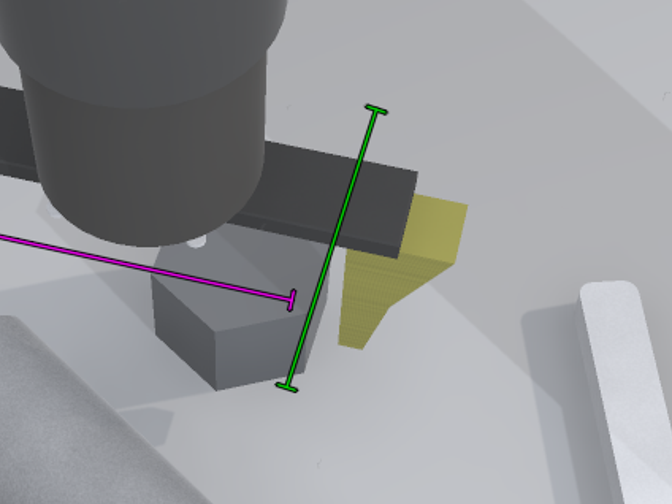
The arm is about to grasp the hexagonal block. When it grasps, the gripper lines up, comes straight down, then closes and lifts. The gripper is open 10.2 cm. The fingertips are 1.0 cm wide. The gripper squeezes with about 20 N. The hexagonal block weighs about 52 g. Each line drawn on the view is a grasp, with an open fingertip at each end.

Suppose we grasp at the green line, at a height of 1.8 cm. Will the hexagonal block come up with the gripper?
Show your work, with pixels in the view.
Open fingertips: [286, 387] and [376, 109]
Way in: clear.
The fingers overlap it by 1.5 cm from their tips.
They meet a corner or a slope.
That's too steep for friction to hold.
Answer: No.
